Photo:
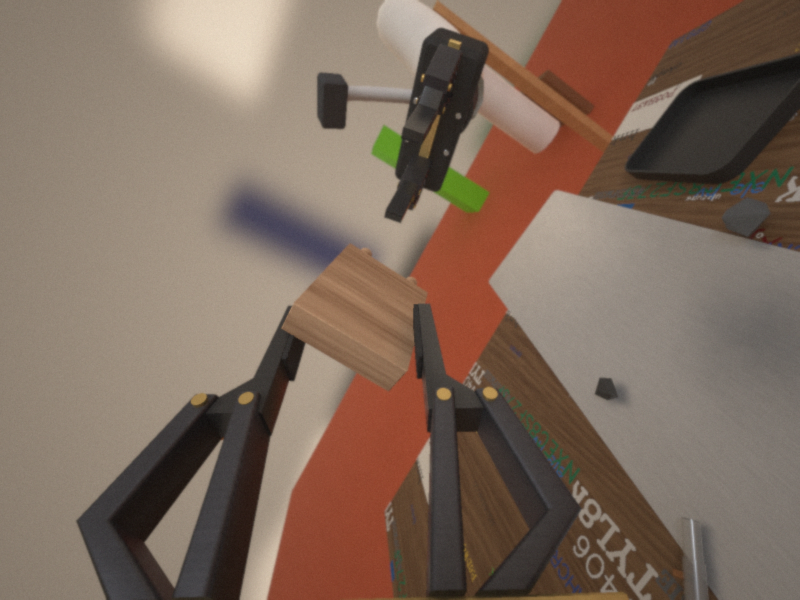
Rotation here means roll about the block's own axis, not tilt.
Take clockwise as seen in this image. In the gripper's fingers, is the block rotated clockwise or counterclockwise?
clockwise
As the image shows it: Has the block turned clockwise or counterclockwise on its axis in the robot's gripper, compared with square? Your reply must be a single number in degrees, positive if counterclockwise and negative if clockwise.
-31
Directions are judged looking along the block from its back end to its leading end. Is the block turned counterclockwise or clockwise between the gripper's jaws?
clockwise
